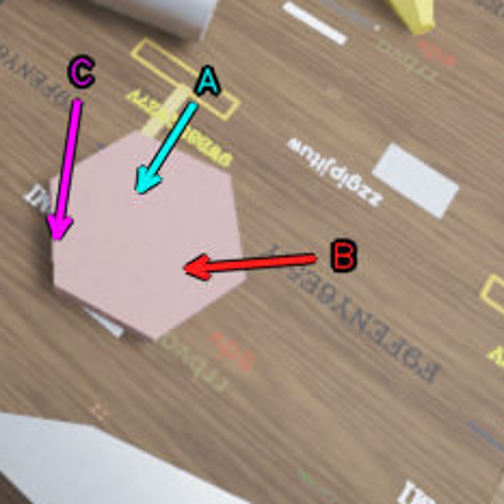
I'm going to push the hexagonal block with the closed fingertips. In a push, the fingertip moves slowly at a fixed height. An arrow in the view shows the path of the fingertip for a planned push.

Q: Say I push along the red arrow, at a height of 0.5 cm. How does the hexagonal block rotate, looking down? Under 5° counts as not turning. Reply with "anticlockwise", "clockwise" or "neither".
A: clockwise
